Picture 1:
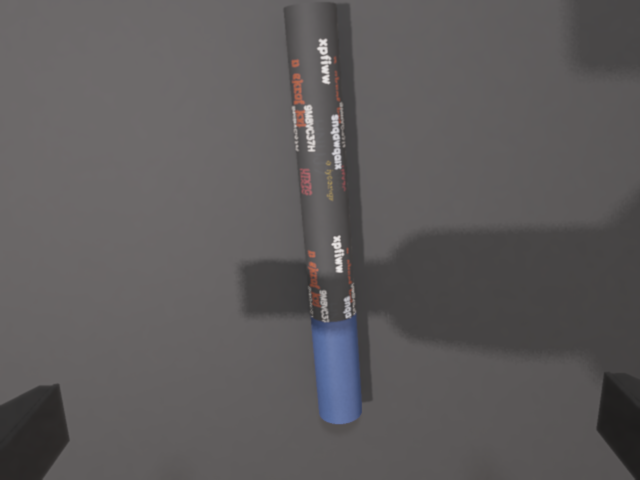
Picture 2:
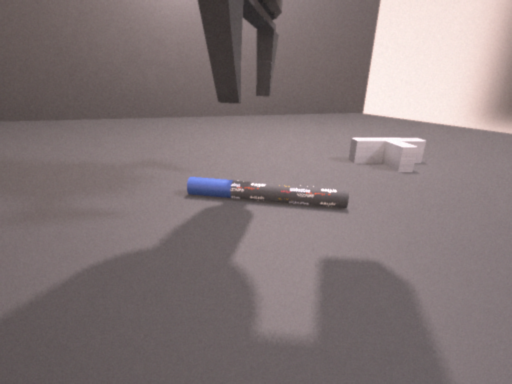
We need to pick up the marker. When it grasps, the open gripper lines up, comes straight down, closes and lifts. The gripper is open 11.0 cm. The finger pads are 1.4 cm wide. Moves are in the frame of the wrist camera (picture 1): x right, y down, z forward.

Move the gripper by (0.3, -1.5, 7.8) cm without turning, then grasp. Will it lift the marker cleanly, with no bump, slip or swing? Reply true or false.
true

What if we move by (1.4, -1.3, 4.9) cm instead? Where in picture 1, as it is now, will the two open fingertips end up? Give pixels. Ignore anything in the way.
(191, 316) and (562, 307)

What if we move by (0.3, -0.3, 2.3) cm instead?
(121, 370) and (562, 360)

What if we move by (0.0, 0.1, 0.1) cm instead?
(66, 416) and (597, 405)

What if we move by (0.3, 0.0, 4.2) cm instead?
(144, 364) and (531, 356)

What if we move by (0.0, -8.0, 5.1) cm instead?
(145, 93) and (510, 82)

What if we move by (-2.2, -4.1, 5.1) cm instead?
(71, 222) and (436, 213)

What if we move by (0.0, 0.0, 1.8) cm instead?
(101, 387) and (559, 377)
